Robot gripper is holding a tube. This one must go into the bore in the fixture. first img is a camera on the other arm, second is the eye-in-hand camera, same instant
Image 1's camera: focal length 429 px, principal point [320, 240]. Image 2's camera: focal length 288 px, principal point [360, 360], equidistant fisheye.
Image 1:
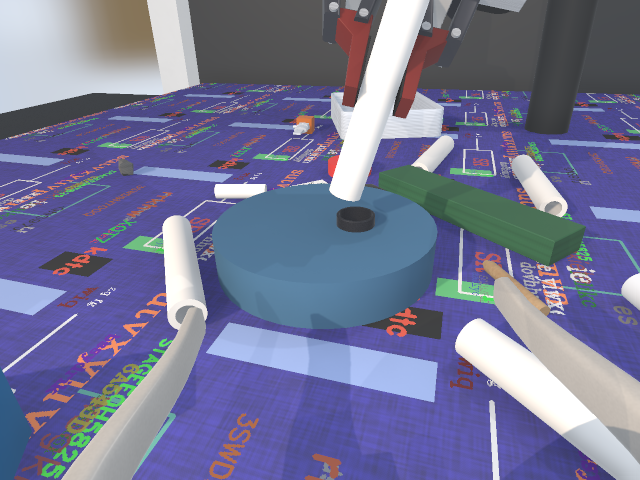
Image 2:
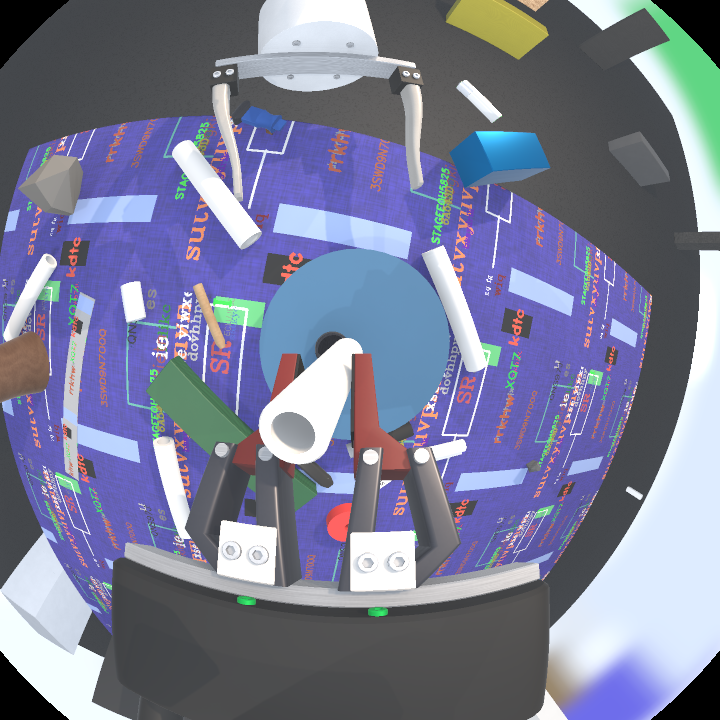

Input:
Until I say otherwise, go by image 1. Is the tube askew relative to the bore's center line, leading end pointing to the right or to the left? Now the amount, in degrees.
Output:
Left, 17°

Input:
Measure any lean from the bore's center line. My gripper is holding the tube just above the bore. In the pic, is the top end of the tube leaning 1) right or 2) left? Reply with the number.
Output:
1

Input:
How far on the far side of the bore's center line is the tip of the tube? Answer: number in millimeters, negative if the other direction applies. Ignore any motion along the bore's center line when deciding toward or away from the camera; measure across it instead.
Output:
0.3
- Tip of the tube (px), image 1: [344, 193]
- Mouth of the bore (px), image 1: [355, 213]
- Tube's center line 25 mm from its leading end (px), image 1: [358, 151]
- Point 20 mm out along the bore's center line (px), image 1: [356, 180]
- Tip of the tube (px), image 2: [346, 353]
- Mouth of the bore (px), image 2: [333, 350]
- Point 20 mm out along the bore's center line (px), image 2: [337, 356]
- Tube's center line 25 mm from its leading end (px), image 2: [340, 363]
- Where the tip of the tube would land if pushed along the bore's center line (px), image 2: [343, 350]
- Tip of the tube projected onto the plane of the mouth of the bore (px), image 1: [344, 213]
